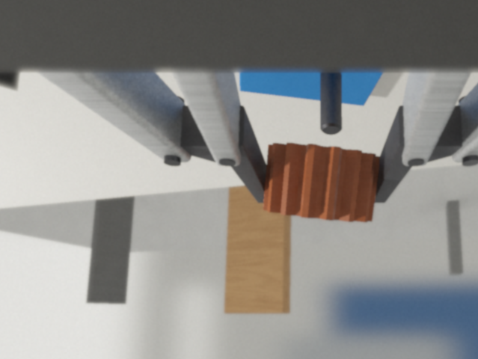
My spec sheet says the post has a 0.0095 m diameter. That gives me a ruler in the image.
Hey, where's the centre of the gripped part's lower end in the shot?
(324, 151)

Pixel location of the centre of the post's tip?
(331, 130)

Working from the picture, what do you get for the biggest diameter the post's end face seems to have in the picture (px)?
17 px

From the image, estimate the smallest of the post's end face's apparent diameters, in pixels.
8 px

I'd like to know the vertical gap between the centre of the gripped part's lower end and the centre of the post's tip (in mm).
18.2 mm

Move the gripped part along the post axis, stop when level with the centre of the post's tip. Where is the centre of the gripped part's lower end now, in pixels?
(324, 106)

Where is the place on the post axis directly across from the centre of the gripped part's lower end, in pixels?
(331, 171)

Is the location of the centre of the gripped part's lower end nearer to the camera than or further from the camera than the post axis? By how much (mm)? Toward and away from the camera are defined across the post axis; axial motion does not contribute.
nearer, 18.9 mm

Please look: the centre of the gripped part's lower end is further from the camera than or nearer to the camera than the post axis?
nearer

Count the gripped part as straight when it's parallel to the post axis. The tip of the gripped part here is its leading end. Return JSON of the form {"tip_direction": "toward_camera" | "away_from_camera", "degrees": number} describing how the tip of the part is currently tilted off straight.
{"tip_direction": "toward_camera", "degrees": 19}

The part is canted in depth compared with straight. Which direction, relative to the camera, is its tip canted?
Toward the camera

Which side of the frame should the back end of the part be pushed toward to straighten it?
Right
